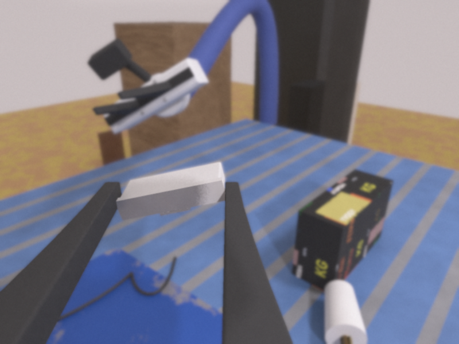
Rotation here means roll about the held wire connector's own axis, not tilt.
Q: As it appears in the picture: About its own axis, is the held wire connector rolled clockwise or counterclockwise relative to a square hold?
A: counterclockwise

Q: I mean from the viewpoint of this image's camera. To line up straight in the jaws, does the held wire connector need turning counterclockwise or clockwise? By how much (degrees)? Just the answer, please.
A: 13° clockwise

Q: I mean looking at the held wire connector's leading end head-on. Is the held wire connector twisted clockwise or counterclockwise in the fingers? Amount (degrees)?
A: 13° clockwise
